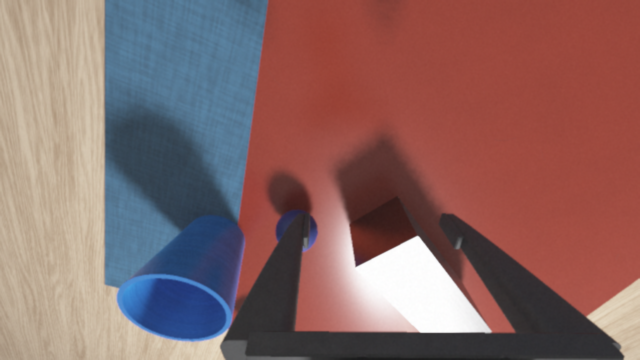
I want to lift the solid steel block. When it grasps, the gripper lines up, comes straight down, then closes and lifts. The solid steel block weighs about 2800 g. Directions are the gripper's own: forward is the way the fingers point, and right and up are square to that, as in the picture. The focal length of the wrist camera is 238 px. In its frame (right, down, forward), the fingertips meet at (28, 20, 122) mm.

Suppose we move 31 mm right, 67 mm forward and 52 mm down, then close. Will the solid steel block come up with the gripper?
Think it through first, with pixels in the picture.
Open fingertips: (351, 216) and (427, 217)
Their height above the table: 7 mm
Way in: clear.
The fingers overlap it by 43 mm from their tips.
They meet a corner or a slope.
That's too steep for friction to hold.
Answer: No.

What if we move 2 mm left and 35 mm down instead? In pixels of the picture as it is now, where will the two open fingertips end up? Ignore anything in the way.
(308, 266) and (422, 266)

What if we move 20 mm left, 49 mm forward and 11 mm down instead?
(286, 187) and (378, 187)
